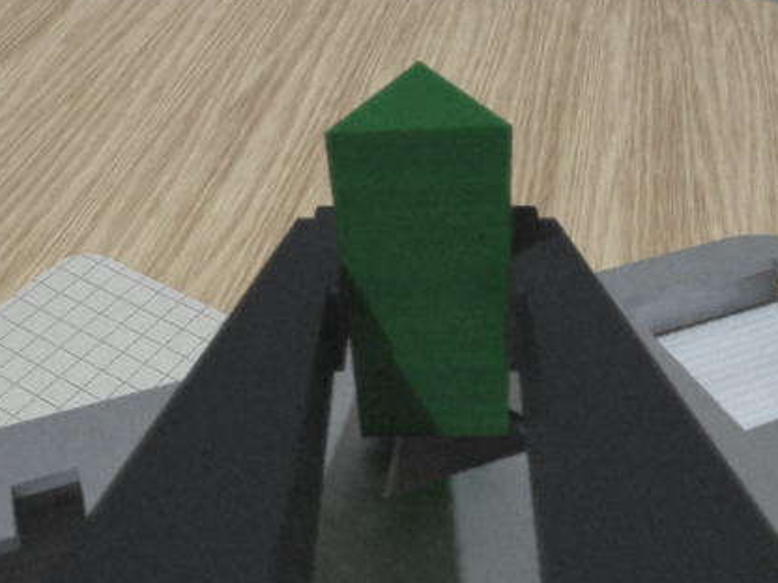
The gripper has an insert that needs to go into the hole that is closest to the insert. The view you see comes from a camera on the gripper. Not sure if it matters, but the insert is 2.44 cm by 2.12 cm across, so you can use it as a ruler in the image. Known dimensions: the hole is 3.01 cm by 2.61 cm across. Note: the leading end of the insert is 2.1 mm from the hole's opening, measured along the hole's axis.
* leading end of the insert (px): [434, 405]
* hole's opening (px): [454, 427]
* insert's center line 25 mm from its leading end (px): [428, 291]
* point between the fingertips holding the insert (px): [426, 244]
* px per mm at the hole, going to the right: 5.9
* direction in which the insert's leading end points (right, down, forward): [0.04, 0.80, 0.59]
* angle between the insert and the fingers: 87°
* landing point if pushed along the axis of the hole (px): [434, 414]
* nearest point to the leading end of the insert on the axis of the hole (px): [455, 418]
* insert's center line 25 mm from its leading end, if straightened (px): [436, 289]
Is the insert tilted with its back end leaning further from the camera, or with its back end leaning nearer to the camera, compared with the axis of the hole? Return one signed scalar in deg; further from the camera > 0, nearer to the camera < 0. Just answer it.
-1
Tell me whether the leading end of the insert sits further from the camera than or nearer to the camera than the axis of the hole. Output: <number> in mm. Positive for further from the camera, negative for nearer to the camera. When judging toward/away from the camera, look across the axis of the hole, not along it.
3.0
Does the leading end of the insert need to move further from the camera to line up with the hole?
no
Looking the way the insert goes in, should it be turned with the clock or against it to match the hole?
Against it
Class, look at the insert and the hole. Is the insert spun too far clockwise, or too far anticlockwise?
clockwise
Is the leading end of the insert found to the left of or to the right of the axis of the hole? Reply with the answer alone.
left
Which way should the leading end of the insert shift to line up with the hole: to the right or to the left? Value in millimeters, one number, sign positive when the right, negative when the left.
3.6
